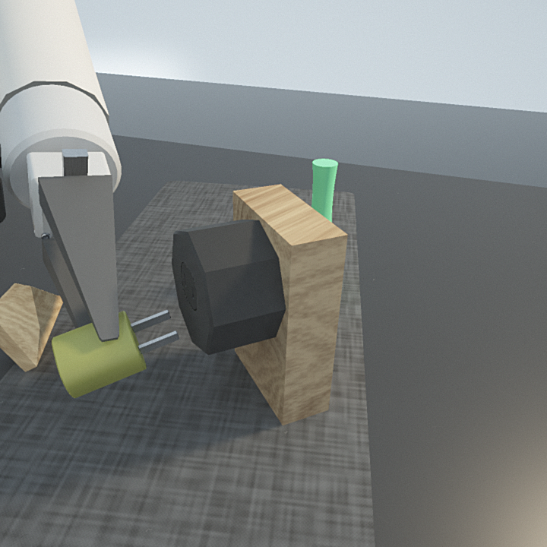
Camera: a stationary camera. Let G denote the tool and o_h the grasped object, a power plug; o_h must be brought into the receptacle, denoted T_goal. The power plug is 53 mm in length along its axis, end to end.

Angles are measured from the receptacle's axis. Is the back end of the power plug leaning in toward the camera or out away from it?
away
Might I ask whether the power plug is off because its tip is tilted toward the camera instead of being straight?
Yes
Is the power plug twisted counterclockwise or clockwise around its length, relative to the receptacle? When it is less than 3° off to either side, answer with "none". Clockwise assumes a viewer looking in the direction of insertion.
clockwise
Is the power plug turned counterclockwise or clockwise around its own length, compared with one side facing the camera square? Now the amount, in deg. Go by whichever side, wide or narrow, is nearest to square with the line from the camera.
31° counterclockwise
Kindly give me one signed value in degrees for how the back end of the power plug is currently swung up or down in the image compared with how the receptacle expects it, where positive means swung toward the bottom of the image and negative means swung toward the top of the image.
+9°
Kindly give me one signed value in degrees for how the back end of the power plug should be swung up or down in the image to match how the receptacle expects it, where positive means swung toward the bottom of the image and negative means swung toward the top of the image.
-9°
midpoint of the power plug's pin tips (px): (173, 324)
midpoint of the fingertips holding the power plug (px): (108, 357)
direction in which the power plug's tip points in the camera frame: [0.91, -0.36, 0.23]
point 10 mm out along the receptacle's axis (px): (168, 290)
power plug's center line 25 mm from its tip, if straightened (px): (121, 336)
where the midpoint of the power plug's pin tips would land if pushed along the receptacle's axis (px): (195, 319)
